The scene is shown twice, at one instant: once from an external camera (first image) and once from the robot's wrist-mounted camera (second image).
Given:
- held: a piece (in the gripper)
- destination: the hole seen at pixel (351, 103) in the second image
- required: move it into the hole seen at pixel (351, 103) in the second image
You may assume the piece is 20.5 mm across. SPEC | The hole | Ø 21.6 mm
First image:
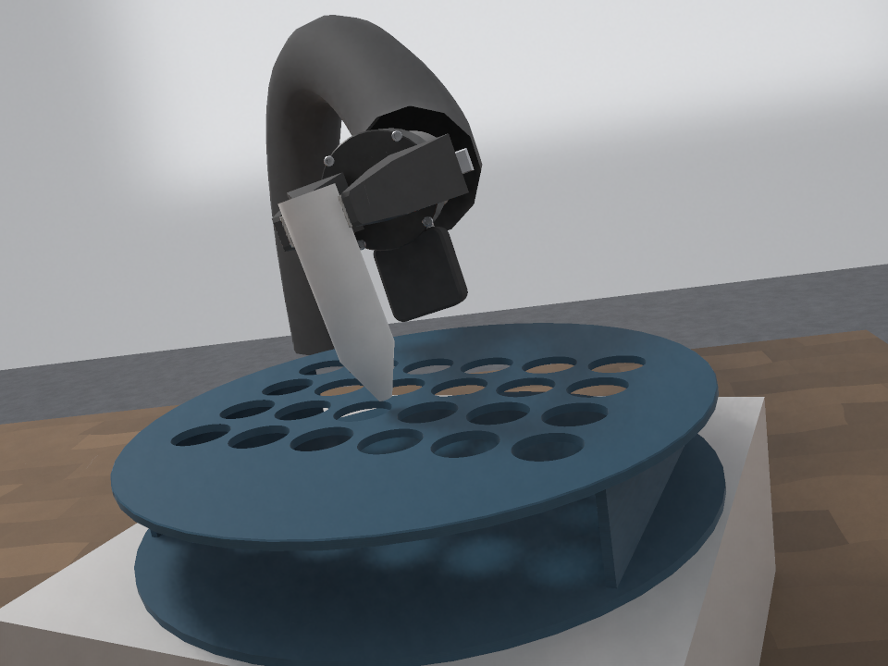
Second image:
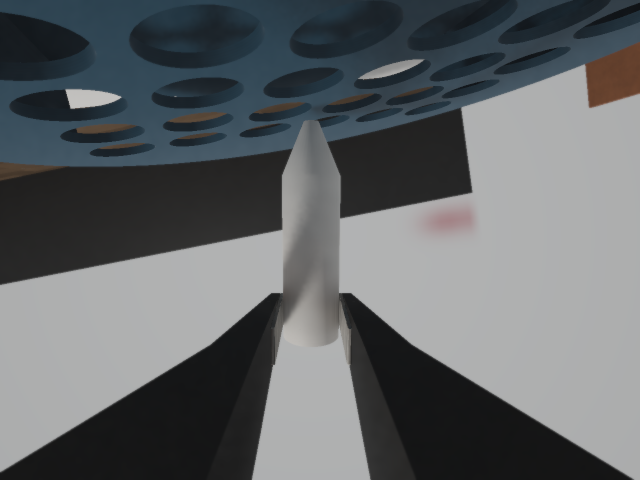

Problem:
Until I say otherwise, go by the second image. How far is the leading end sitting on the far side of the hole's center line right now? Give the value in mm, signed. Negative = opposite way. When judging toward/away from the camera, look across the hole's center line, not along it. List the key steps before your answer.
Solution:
The second image: leading end at (311, 121), hole at (351, 103)
The first image: leading end at (385, 398), hole at (427, 411)
Let g be the gap along the axis, d the offset away from the second image's camera, and s the offset to the right in the second image
s ≈ -14.9 mm
In the second image it looks 2.5 mm out along the axis: 0.98 g + 0.21 d + 0.01 s = 2.5
In the first image it looks 7.2 mm out along the axis: 0.95 g - 0.31 d - 0.03 s = 7.2
Solving: g = 4.4 mm, d = -8.1 mm
So: -8.1
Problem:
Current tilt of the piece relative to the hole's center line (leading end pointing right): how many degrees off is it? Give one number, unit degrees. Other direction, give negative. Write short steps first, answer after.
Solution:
Leading end at (311, 121)
50 mm back along its center line: (311, 264)
If it were straight, that would be at (337, 262)
The difference has a component of 26.5 px left
At about 2.75 px/mm, that's 26.5 / 2.75 = 9.6 mm
Its rear end leans asin(9.6 / 50) = 11° that way, so its leading end points right
So: 11
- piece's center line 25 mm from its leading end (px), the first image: (360, 333)
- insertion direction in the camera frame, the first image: [0.15, 0.96, 0.22]
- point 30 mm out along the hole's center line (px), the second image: (365, 186)
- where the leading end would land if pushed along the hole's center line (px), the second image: (308, 108)
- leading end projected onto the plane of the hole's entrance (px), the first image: (387, 410)
